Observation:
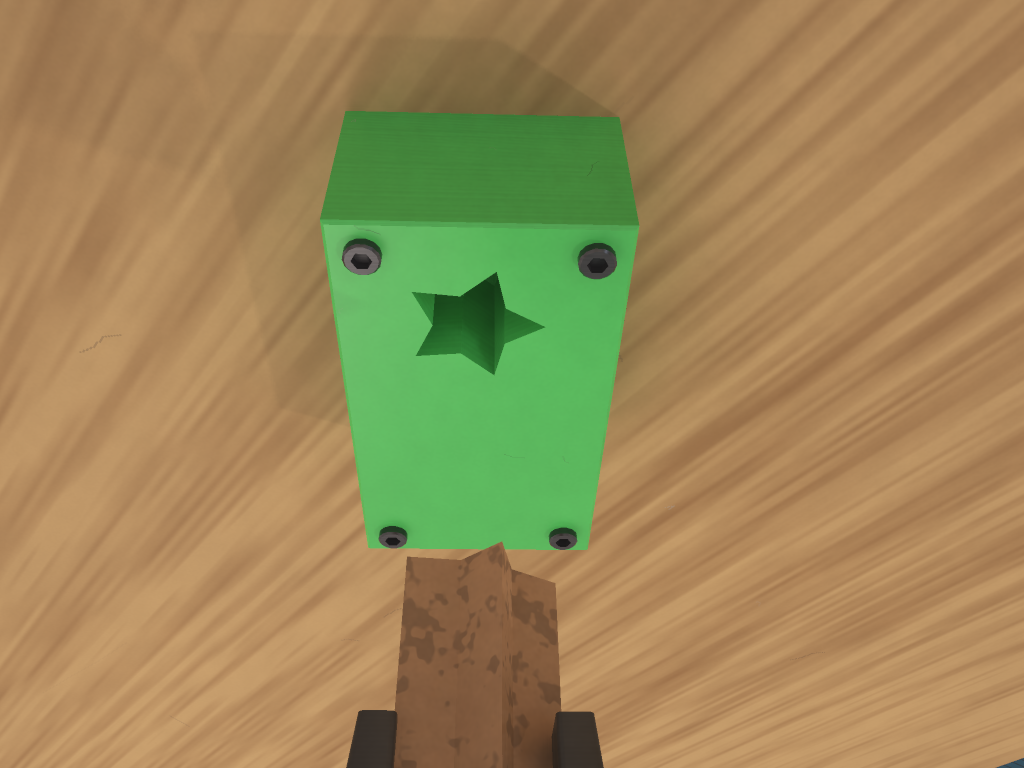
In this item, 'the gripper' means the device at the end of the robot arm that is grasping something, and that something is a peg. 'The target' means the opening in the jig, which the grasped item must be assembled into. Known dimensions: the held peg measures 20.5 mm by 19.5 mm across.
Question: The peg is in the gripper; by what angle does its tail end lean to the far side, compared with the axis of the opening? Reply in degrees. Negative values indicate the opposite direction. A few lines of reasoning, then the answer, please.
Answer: Leading end at [474, 582]
20 mm back along its center line: [471, 732]
If it were straight, that would be at [471, 729]
The difference has a component of 3.0 px to the far side
At about 3.58 px/mm, that's 3.0 / 3.58 = 0.8 mm
Its tail end leans asin(0.8 / 20) = 2° that way, so its leading end points to the near side
=> 2
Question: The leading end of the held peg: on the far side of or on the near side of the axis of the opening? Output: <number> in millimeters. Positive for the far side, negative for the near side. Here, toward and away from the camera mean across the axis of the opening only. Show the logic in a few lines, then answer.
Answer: Leading end at [474, 582], opening at [472, 326]
Gap along the axis ≈ 38.6 mm
Pushed straight in, it lands at [479, 376]
Its miss has a component of 50.6 px to the far side
Scale that way ≈ 4.55 px/mm
Offset = 50.6 / 4.55 = 11.1 mm
=> 11.1
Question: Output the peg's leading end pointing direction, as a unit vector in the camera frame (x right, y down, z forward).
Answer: [-0.01, -0.74, 0.67]
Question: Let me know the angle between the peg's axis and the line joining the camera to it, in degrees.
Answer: 60 deg
